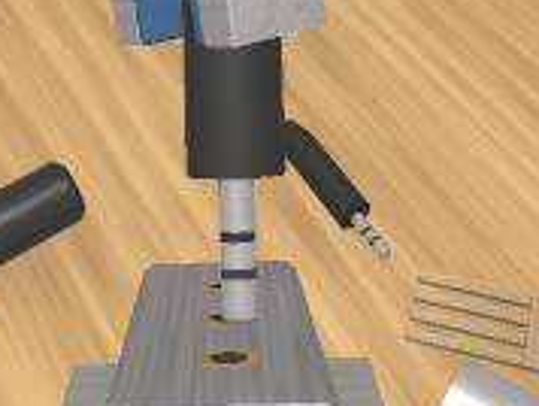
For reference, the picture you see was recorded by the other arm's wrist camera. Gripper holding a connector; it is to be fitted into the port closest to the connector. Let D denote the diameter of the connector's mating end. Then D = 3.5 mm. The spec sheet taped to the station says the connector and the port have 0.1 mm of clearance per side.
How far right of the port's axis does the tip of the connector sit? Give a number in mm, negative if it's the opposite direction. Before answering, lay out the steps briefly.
Tip at (240, 321), port at (228, 357)
Gap along the axis ≈ 3.4 mm
Pushed straight in, it lands at (240, 357)
Its miss has a component of 12.3 px right
Scale that way ≈ 10.4 px/mm
Offset = 12.3 / 10.4 = 1.2 mm
Final answer: 1.2

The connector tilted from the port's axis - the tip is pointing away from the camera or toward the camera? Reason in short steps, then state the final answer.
If it were straight, the connector would be seen about 74° from end-on
It's seen about 78° from end-on
Its rear end leans 78 - 74 = 4° away from the camera, so its tip points toward the camera
Final answer: Toward

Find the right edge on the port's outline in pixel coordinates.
(248, 357)

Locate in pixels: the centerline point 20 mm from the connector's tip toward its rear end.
(234, 112)

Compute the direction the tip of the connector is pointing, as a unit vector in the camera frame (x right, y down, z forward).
[0.03, 1.00, -0.09]

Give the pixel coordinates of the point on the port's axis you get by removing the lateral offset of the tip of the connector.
(228, 322)

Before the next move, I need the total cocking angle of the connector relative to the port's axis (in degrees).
3 deg
